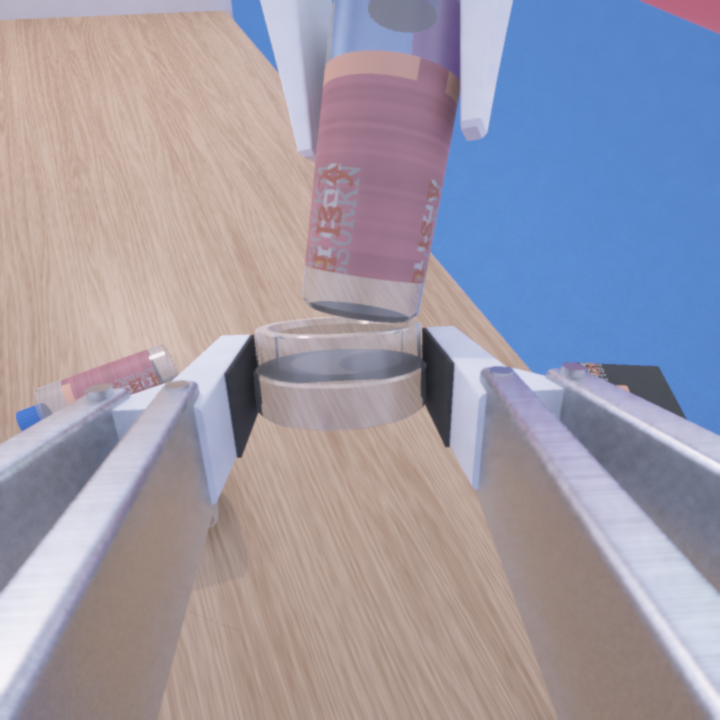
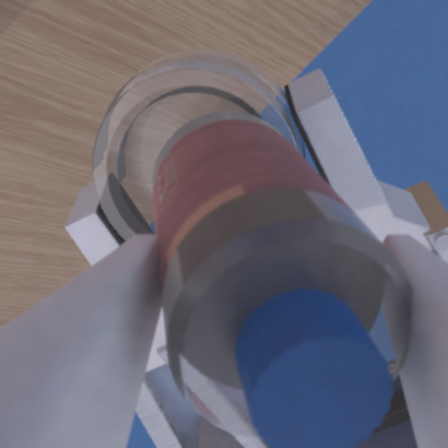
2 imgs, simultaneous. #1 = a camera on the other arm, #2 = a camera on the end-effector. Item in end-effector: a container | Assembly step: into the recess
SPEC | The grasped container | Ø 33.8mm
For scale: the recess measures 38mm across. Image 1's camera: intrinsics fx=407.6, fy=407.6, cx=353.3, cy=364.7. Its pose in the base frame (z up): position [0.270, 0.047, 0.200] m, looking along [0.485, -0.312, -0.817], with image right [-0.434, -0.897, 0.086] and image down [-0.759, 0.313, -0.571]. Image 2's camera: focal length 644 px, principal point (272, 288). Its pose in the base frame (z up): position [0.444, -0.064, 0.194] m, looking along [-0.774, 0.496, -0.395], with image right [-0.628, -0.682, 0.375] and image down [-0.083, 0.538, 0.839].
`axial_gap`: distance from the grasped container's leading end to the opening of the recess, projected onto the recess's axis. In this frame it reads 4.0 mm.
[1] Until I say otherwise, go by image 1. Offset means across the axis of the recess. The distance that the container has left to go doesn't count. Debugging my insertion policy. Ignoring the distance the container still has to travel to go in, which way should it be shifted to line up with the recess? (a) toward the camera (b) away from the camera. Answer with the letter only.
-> b
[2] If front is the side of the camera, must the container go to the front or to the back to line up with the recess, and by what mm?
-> To the back, 3.3 mm.
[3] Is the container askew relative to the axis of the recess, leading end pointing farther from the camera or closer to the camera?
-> Farther
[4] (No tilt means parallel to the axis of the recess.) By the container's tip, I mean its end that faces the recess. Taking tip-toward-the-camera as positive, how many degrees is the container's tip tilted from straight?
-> -4 degrees
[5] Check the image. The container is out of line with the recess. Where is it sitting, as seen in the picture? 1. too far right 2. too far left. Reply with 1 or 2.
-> 1
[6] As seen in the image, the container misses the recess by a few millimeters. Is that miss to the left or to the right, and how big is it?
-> To the right, 6.3 mm
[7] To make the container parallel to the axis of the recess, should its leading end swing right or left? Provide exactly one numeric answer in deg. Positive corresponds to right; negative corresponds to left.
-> 10
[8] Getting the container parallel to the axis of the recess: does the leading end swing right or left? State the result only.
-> Right
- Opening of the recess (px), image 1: (338, 324)
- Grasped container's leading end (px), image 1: (359, 310)
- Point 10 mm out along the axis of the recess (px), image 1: (336, 290)
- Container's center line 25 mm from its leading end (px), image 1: (372, 220)
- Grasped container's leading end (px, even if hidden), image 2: (226, 184)
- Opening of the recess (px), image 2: (196, 177)
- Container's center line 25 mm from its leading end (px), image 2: (243, 222)
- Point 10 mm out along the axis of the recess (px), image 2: (192, 191)
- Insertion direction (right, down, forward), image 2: [0.00, -0.45, 0.89]
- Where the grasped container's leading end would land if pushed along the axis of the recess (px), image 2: (227, 179)
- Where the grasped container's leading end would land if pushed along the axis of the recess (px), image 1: (359, 324)
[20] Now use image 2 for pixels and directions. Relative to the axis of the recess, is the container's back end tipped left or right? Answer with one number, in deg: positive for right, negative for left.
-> 10
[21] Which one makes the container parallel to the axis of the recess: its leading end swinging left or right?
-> Right
